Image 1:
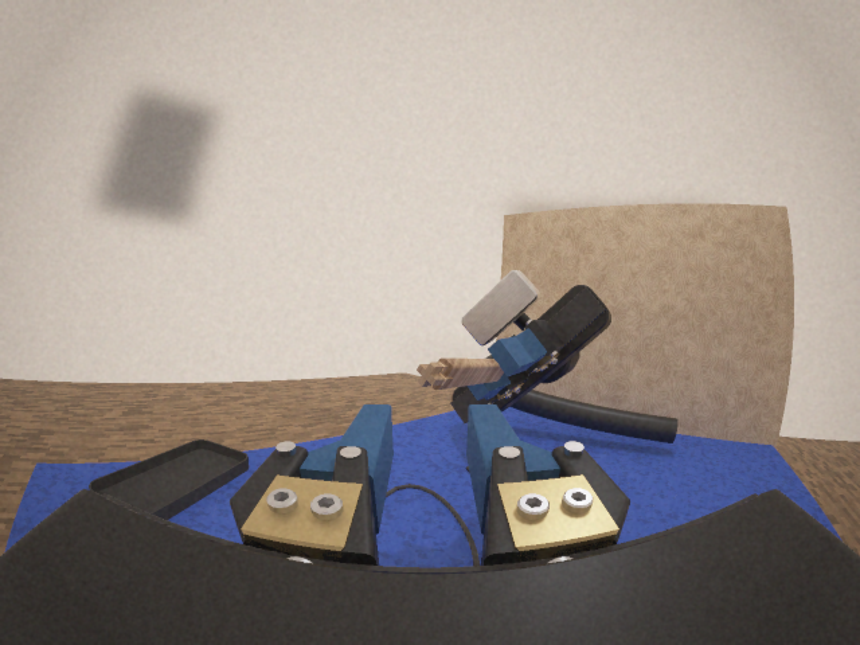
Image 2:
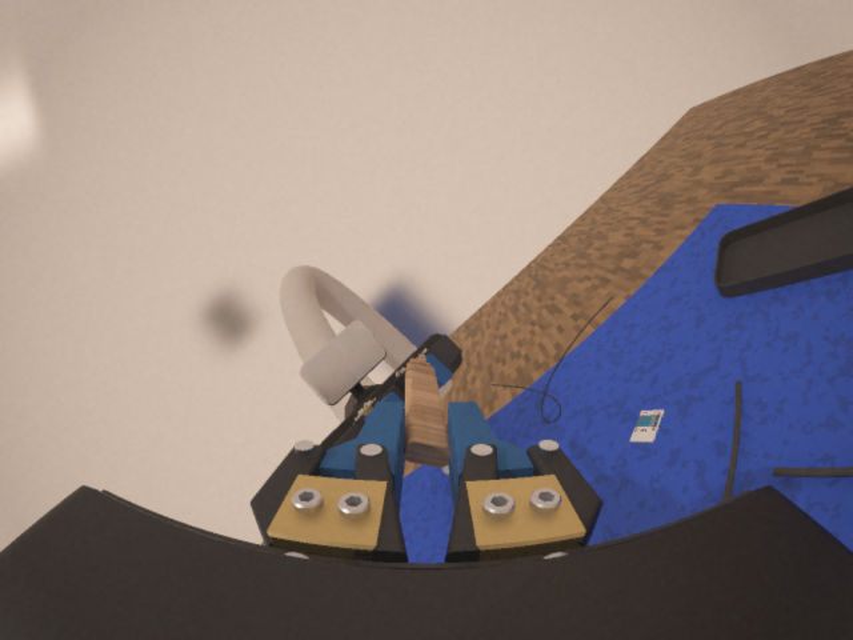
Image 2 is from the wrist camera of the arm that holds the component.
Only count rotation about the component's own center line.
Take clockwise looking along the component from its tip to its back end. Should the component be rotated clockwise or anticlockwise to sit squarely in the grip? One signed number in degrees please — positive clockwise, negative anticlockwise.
16
